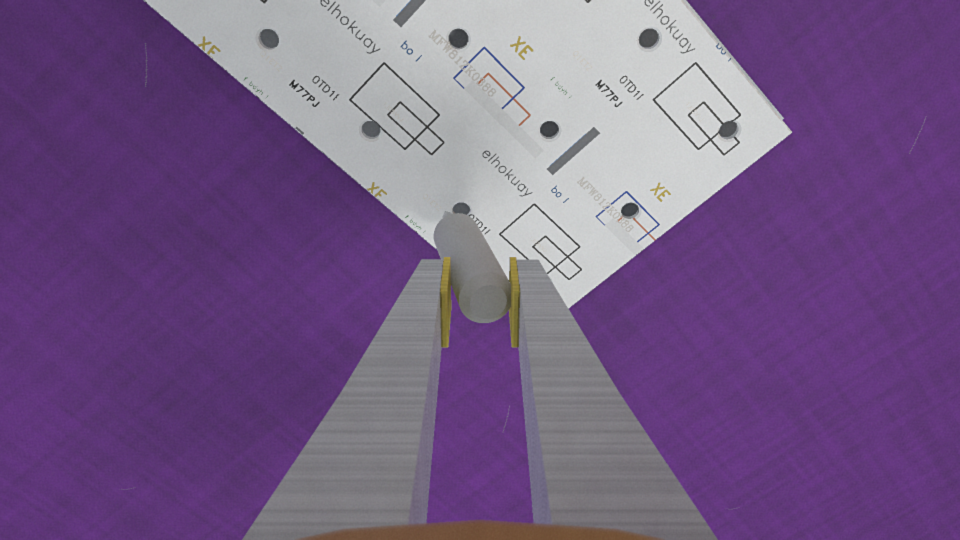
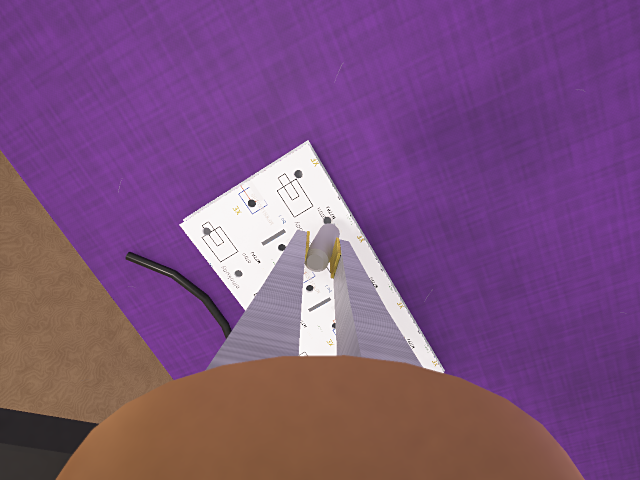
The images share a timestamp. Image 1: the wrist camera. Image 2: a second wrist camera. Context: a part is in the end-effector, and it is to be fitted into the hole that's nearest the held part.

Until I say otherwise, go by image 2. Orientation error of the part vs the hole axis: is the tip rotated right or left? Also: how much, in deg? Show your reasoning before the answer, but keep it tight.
Tip at [334, 223]
50 mm back along its center line: [318, 255]
If it were straight, that would be at [342, 250]
The difference has a component of 24.8 px left
At about 2.1 px/mm, that's 24.8 / 2.1 = 11.8 mm
Its tail end leans asin(11.8 / 50) = 14° that way, so its tip points right
=> right, 14 deg

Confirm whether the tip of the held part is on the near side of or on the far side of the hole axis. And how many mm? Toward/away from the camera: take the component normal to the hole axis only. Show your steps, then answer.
Image 2: tip at [334, 223], hole at [327, 221]
Image 1: tip at [445, 211], hole at [461, 211]
Let g be the gap along the axis, d the offset away from image 2's camera, and s the offset to the right in image 2
s ≈ 3.7 mm
In image 2 it looks 2.4 mm out along the axis: 0.26 g + 0.97 d - 0.03 s = 2.4
In image 1 it looks 0.4 mm out along the axis: 0.44 g - 0.75 d + 0.49 s = 0.4
Solving: g = 0.8 mm, d = 2.4 mm
=> far side, 2.4 mm

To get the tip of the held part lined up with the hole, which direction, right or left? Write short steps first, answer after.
Tip at [334, 223], hole at [327, 221]
Gap along the axis ≈ 0.8 mm
Pushed straight in, it lands at [334, 223]
Its miss has a component of 6.1 px right
Scale that way ≈ 1.63 px/mm
Offset = 6.1 / 1.63 = 3.7 mm
=> left
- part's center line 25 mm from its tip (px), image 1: [461, 245]
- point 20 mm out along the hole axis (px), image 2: [329, 230]
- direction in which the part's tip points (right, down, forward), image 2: [0.19, -0.35, 0.92]
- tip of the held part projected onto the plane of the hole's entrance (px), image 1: [445, 210]

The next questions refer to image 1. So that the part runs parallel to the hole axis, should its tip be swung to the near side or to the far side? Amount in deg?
near side, 8 deg

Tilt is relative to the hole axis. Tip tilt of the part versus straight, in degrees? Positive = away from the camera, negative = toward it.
+8°

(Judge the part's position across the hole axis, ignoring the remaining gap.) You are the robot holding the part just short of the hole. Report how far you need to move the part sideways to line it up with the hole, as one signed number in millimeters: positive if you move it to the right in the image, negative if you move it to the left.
+4.4 mm
